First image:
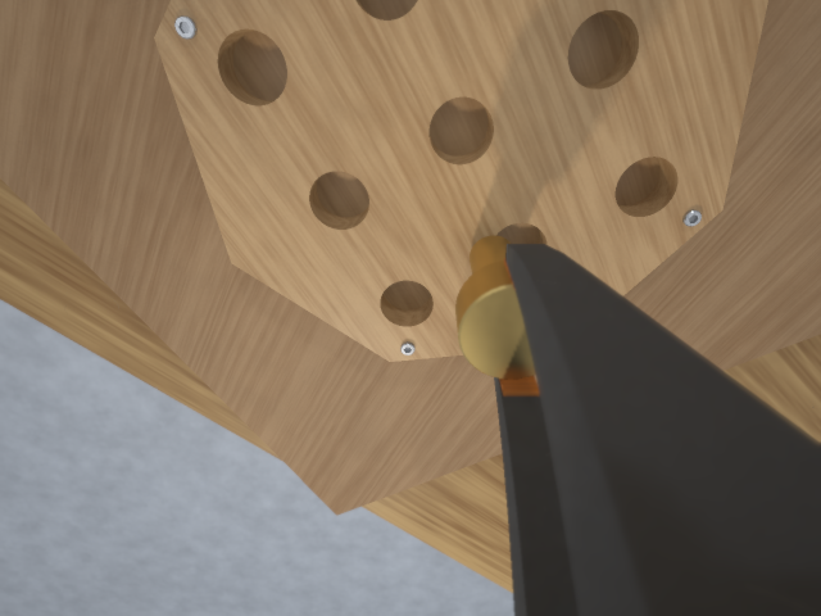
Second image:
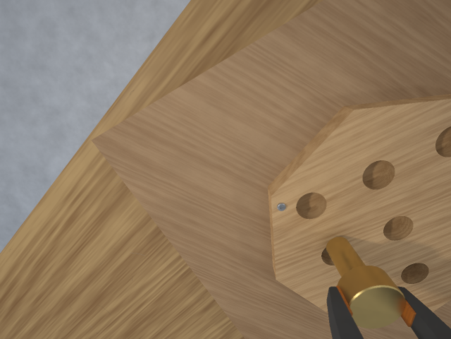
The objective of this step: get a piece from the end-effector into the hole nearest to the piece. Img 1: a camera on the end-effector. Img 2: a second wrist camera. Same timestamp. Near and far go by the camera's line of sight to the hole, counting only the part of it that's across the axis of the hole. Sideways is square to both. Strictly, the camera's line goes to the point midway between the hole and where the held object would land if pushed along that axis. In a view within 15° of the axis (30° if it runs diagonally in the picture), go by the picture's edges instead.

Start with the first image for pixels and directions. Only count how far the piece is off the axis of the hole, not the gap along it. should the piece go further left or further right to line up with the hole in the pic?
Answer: further right
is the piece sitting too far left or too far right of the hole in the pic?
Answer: too far left
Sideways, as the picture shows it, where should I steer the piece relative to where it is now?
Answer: Further right
